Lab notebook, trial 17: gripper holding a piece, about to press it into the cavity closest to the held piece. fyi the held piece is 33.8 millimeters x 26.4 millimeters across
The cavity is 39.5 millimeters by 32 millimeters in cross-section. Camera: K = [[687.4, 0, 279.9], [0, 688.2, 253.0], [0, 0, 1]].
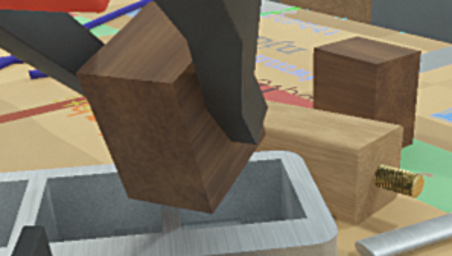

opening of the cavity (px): (236,190)
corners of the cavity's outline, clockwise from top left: (175,167), (281,158), (307,218), (182,230)
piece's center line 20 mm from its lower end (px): (180,105)
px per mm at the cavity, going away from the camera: 1.6
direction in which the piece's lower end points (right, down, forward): [0.15, 0.68, 0.71]
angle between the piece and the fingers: 24°
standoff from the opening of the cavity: 5.4 mm
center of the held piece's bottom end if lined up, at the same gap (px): (235,173)
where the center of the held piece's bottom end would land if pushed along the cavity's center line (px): (200,183)
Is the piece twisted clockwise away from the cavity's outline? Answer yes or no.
Yes
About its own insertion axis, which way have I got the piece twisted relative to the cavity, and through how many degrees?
Clockwise, through 35 degrees.
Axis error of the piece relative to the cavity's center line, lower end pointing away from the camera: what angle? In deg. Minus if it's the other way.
14
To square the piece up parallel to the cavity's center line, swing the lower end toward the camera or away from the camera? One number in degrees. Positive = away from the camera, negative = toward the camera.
-14
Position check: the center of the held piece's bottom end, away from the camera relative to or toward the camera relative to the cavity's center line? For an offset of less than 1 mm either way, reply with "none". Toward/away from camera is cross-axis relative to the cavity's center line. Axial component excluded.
away
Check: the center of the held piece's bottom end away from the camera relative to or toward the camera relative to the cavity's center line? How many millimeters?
away, 6.1 mm
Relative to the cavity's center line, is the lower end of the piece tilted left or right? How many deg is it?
right, 10°
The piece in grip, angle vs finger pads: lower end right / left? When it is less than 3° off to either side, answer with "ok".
ok
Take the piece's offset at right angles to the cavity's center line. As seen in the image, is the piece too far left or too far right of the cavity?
Too far left
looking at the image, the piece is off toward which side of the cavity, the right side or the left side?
the left side
